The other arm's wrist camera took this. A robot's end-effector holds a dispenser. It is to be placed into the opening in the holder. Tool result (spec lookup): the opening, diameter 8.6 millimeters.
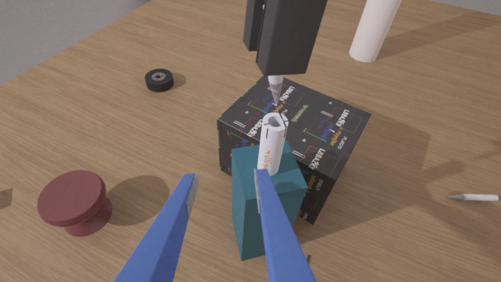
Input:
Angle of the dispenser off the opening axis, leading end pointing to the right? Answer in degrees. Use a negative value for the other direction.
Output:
+7

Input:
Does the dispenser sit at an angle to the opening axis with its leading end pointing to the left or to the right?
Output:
right

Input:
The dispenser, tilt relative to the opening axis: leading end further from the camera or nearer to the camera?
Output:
further

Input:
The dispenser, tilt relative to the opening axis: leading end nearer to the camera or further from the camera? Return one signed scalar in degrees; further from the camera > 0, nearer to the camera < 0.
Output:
+11

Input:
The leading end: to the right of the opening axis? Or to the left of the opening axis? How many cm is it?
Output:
0.08 cm left

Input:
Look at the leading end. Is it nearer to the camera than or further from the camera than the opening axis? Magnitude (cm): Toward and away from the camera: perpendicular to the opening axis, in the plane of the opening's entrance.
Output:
0.16 cm further

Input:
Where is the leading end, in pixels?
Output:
(276, 103)

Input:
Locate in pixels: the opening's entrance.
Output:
(275, 121)

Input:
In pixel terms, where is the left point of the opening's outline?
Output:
(267, 120)

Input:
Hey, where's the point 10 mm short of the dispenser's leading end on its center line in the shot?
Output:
(276, 90)

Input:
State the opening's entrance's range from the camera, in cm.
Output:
15.4 cm

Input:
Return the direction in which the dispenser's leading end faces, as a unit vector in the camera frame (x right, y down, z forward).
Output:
[0.11, 0.52, 0.85]

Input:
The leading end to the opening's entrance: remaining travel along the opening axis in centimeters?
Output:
1.14 cm

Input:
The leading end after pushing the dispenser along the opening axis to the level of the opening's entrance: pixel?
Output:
(274, 119)

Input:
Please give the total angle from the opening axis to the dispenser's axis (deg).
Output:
13
